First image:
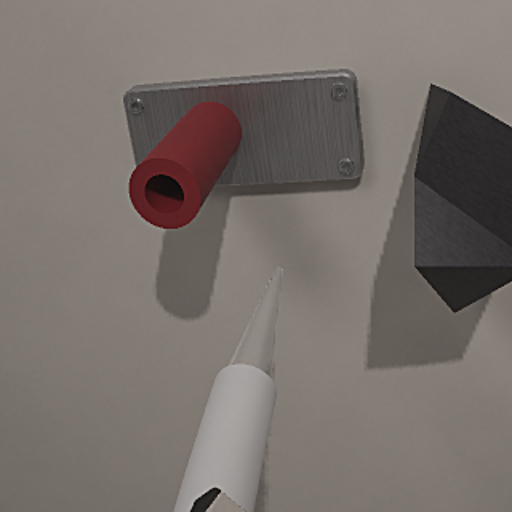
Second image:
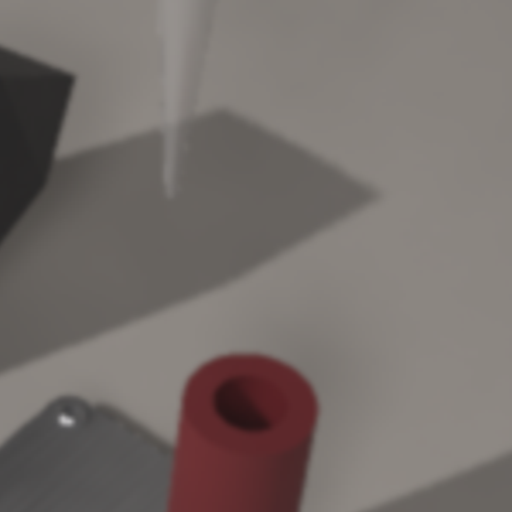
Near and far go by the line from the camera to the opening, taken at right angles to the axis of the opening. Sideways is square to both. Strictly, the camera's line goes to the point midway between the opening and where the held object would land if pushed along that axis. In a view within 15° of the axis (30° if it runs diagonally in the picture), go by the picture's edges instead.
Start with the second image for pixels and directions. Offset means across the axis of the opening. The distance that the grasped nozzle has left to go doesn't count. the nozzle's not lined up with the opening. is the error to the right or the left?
to the left
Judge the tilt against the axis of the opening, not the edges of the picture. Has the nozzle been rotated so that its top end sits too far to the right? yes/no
no
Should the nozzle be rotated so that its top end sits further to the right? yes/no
yes
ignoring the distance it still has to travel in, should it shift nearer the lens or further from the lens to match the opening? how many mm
nearer the lens, 33 mm
